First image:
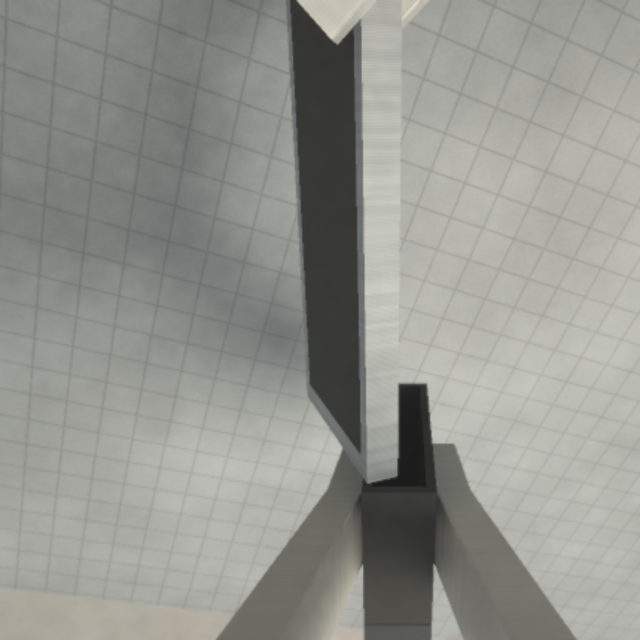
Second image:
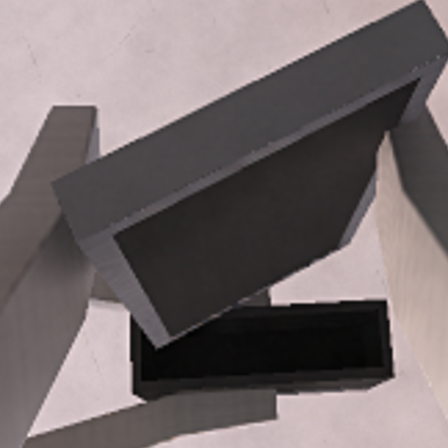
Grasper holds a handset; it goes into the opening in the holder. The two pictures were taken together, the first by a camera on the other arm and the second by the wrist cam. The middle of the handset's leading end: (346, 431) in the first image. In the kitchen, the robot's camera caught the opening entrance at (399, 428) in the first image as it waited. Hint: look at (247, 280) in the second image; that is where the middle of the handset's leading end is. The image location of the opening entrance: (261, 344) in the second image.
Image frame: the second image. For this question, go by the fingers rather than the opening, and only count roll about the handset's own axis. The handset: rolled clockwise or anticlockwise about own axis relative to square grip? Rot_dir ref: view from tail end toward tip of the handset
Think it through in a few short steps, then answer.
Across its tip, its midline runs from (150, 333) to (341, 230)
Square in the fingers, that would run from (139, 281) to (354, 279)
So it's rolled about 27° anticlockwise
Answer: Anticlockwise
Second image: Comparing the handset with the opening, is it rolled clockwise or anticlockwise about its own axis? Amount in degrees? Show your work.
Across its tip, its midline runs from (150, 333) to (341, 230)
Matched to the opening, that would run from (139, 286) to (354, 274)
So it's rolled about 24° anticlockwise
Answer: 24° anticlockwise
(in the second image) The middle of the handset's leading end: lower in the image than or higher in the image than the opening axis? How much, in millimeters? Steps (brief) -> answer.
Tip at (247, 280), opening at (261, 344)
Gap along the axis ≈ 0.3 mm
Pushed straight in, it lands at (247, 280)
Its miss has a component of 64.1 px toward the top of the picture
Scale that way ≈ 4.88 px/mm
Offset = 64.1 / 4.88 = 13.1 mm
Answer: 13.1 mm higher
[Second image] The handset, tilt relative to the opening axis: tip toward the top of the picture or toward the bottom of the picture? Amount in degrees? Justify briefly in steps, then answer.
Tip at (247, 280)
50 mm back along its center line: (250, 240)
If it were straight, that would be at (250, 240)
The difference has a component of 0.0 px toward the bottom of the picture
At about 5.81 px/mm, that's 0.0 / 5.81 = 0.0 mm
Its tail end leans asin(0.0 / 50) = 0° that way
Answer: 0°
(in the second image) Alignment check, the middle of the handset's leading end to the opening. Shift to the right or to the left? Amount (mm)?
3.0 mm right
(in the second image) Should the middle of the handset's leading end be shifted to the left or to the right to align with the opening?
Right
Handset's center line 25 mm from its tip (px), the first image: (344, 337)
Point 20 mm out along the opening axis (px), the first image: (400, 355)
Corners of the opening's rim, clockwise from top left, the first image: (380, 385), (420, 386), (426, 487), (372, 486)
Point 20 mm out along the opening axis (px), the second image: (263, 335)
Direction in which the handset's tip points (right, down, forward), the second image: [-0.02, 0.42, 0.91]
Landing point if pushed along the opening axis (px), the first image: (346, 432)
